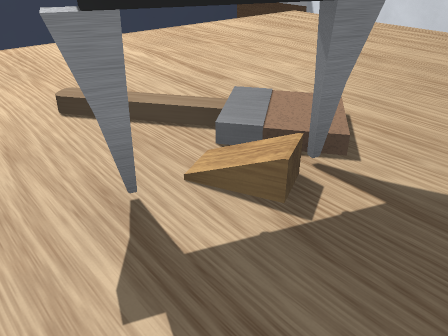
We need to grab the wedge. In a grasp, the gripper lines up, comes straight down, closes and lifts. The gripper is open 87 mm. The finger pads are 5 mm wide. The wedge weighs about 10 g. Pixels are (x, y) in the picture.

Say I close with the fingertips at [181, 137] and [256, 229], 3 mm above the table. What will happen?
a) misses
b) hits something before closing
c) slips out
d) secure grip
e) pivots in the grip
c
